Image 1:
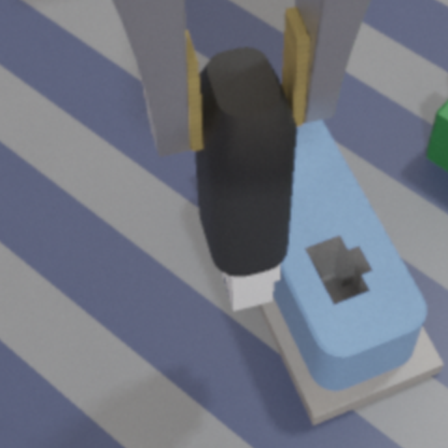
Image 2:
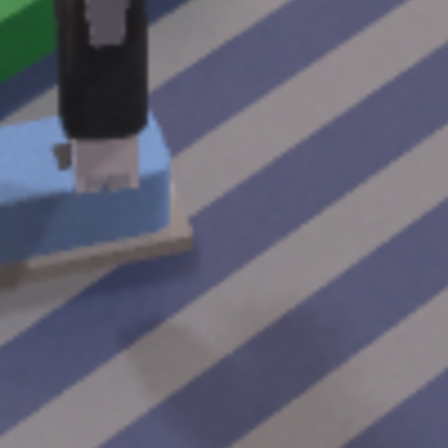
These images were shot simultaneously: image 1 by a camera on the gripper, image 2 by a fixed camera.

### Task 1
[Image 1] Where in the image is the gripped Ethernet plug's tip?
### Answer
(243, 275)
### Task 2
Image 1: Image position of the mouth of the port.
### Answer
(336, 269)
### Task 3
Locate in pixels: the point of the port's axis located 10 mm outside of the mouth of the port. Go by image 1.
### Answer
(341, 241)
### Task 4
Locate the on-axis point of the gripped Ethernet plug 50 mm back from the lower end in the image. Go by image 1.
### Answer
(243, 92)
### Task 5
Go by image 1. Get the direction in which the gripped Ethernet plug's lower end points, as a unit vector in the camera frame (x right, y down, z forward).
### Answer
[0.00, 0.57, 0.82]
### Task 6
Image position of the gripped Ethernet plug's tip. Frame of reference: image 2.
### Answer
(105, 179)
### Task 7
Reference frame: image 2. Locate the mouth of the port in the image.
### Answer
(85, 152)
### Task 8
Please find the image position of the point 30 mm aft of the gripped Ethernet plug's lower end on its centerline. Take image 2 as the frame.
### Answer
(101, 57)
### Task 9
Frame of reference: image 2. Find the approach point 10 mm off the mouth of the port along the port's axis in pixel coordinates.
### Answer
(84, 113)
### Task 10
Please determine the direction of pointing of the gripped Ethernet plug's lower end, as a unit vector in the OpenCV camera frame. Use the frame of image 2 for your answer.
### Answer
[-0.03, 0.65, 0.76]
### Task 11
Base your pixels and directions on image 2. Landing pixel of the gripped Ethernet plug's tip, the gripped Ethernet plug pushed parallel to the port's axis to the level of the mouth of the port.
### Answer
(106, 215)
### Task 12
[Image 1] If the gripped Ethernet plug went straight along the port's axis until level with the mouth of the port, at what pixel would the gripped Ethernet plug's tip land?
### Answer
(243, 300)
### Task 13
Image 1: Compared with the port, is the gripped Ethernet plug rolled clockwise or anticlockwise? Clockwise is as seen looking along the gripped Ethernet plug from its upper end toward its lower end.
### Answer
clockwise
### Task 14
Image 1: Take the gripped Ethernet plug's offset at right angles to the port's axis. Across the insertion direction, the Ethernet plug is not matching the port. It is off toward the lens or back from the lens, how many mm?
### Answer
Toward the lens, 7.7 mm.
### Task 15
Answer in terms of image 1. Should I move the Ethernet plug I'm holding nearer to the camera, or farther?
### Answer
I should move it farther.
